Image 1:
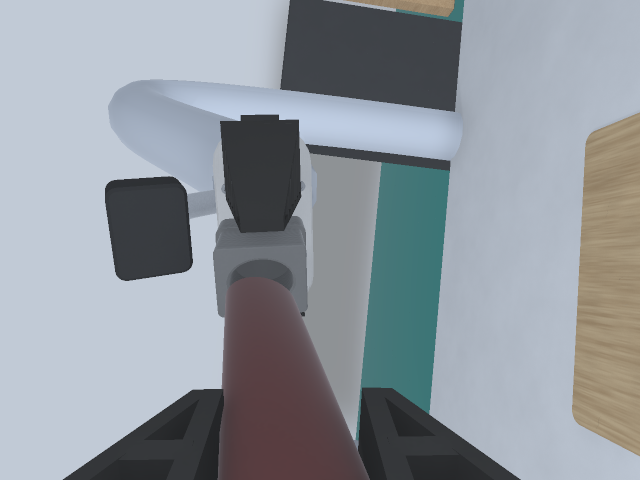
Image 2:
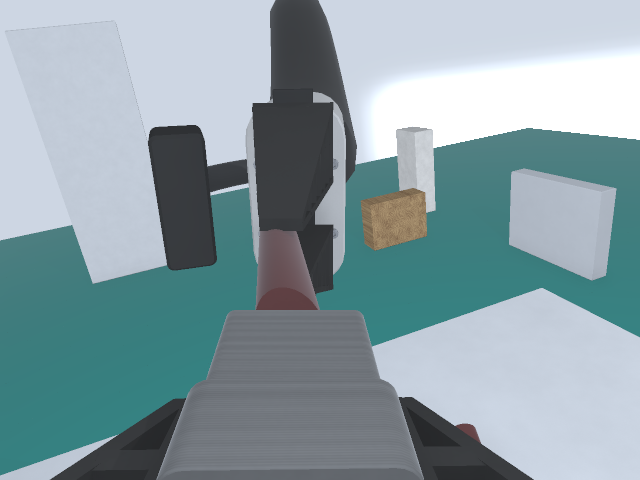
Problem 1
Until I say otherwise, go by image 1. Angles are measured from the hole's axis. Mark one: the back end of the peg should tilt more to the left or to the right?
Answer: left
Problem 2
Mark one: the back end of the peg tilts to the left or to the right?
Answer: right
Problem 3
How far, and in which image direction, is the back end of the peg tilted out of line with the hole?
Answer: 4.4° to the right
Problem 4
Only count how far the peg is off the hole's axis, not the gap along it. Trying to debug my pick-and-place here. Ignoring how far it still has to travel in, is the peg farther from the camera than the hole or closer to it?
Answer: Closer
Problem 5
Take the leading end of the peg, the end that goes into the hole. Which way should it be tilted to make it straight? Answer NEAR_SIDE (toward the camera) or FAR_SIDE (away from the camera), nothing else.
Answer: NEAR_SIDE
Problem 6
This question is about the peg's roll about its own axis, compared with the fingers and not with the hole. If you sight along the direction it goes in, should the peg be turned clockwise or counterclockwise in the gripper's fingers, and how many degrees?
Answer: Counterclockwise, 21.8 degrees
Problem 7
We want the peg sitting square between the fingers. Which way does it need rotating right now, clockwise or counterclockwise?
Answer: It needs rotating counterclockwise, by 21.8°.
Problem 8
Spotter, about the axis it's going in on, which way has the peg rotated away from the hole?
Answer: Clockwise
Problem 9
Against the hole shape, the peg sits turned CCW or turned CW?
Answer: CW
